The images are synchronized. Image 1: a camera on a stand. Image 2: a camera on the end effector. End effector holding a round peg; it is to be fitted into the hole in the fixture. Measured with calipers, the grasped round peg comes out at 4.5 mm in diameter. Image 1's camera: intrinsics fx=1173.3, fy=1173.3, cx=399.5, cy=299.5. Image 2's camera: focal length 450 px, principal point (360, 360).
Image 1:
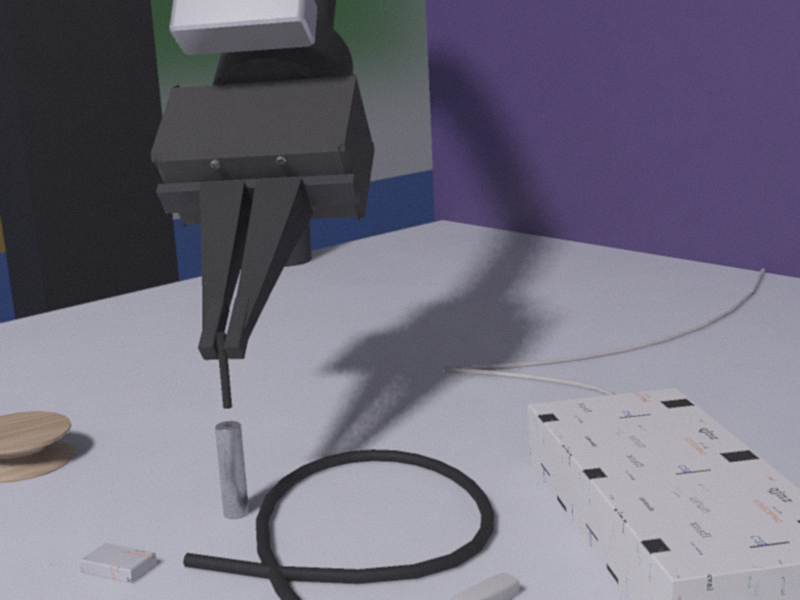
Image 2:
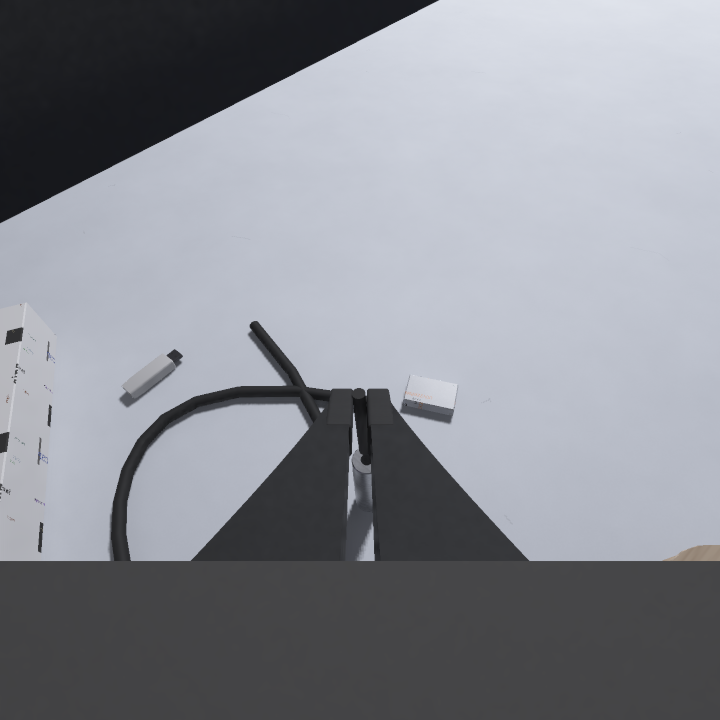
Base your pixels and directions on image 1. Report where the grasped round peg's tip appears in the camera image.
(227, 407)
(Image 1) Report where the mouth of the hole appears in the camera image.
(227, 425)
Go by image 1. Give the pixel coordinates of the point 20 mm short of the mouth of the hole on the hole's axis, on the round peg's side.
(224, 384)
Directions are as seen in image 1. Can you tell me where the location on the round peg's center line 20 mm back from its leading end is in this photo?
(224, 367)
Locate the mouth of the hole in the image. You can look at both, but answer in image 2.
(366, 459)
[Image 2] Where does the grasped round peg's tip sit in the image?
(364, 449)
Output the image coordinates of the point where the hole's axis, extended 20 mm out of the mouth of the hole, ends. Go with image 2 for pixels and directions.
(365, 436)
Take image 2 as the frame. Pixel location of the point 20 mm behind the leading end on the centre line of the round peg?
(361, 421)
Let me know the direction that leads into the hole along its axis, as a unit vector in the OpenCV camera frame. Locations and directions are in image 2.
[0.03, 0.60, 0.80]
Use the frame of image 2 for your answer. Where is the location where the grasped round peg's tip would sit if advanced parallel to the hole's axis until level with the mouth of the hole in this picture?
(365, 459)
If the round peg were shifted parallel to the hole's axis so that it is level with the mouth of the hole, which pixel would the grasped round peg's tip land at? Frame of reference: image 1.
(229, 425)
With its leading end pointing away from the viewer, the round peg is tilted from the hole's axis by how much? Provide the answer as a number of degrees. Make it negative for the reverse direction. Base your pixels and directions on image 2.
-4
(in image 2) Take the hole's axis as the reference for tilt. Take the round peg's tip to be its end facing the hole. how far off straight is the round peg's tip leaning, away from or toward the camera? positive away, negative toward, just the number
-4°
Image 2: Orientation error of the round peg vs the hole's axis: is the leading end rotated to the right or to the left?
right
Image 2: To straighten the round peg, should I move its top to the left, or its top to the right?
Top to the right
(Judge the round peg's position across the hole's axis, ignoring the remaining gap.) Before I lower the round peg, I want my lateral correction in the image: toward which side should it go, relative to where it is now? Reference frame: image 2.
The right.
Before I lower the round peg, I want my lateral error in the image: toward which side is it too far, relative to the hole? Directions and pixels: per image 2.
The left.
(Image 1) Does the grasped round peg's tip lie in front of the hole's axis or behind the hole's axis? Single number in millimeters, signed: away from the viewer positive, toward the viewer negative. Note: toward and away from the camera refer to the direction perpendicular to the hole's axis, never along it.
0
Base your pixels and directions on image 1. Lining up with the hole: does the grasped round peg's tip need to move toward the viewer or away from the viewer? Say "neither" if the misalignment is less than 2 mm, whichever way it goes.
neither
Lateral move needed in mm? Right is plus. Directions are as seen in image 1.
-1 mm
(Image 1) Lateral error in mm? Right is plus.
1 mm
